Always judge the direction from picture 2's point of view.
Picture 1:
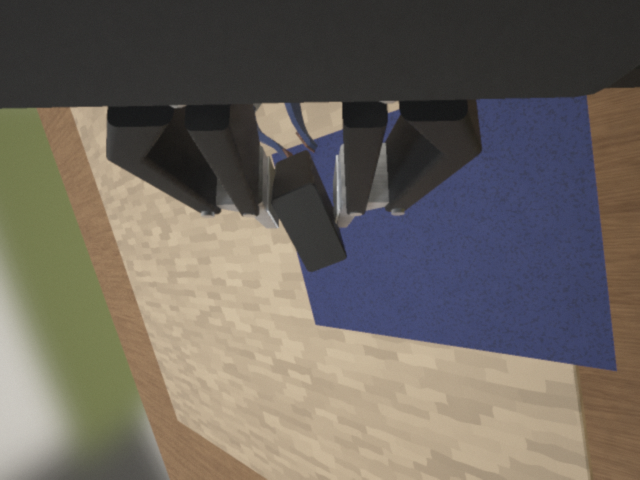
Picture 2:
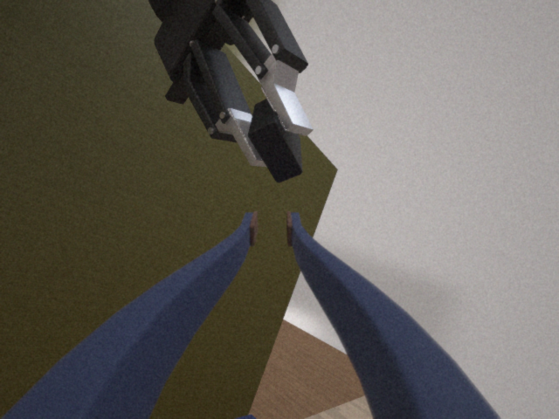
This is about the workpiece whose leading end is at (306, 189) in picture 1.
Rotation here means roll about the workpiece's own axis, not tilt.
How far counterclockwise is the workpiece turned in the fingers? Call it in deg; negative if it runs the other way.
-22
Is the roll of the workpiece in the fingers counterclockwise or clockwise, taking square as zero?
clockwise
